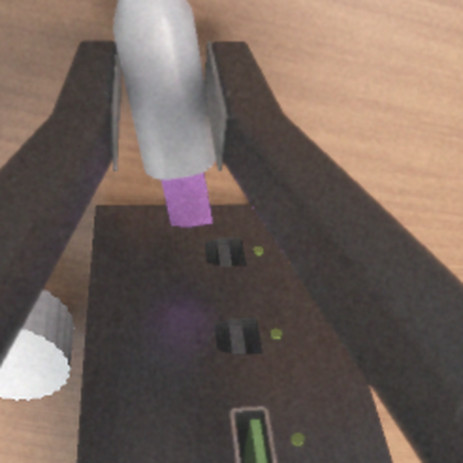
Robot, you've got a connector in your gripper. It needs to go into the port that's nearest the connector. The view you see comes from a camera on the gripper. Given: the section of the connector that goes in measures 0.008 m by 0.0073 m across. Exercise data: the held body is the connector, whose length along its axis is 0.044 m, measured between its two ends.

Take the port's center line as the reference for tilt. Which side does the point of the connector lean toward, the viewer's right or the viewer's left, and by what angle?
The viewer's right, 11°

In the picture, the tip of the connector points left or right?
right

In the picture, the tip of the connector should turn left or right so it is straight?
left

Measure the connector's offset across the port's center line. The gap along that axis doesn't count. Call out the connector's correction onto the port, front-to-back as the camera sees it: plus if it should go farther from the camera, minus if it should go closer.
+2 mm

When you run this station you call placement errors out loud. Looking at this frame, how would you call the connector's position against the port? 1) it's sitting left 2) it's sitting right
1

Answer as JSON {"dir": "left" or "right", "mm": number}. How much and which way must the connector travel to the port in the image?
{"dir": "right", "mm": 7}

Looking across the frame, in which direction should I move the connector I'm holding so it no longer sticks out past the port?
To the right.
